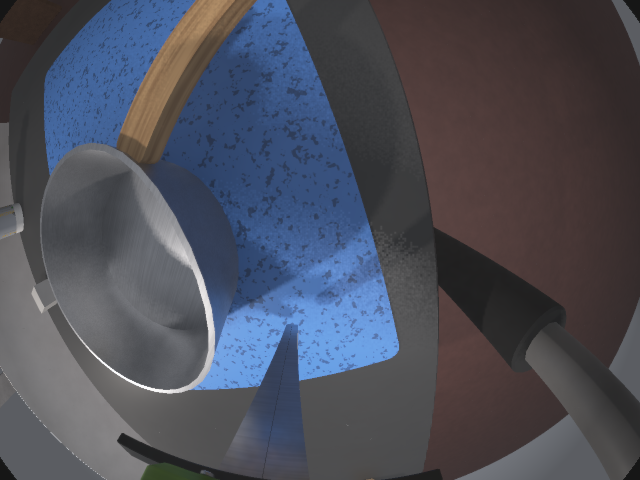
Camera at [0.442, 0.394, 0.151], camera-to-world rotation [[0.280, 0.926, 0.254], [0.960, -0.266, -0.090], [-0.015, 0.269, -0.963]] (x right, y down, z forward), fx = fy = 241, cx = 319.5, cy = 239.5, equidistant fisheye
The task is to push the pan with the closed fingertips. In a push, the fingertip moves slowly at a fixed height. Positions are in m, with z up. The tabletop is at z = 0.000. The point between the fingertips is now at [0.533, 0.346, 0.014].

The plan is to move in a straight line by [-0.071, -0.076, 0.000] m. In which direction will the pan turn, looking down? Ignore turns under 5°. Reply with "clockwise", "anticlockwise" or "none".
none

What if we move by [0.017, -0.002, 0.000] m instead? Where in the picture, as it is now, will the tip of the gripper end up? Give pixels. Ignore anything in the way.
[297, 346]

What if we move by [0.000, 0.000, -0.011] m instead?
[294, 318]

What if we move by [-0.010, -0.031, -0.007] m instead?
[250, 318]

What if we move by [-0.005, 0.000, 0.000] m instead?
[290, 322]

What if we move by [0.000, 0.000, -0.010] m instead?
[294, 319]
